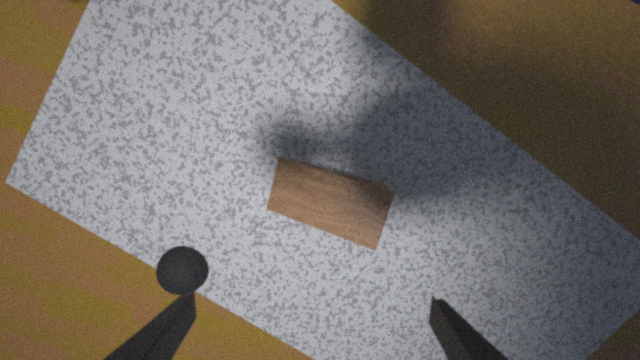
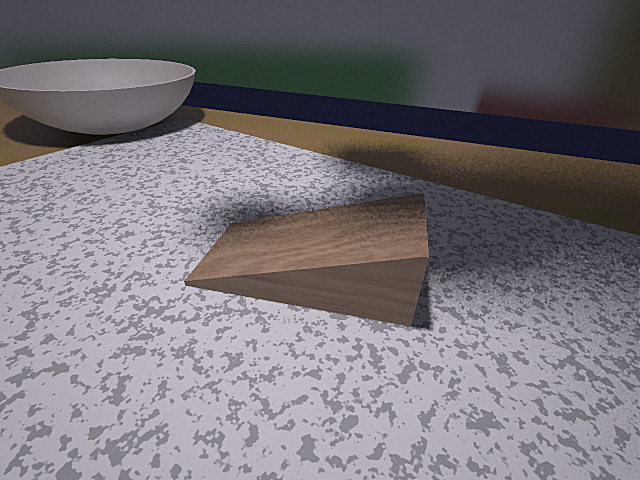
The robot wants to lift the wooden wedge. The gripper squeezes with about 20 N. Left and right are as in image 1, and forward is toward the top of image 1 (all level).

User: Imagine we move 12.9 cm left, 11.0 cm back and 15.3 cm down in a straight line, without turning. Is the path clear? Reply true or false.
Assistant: true
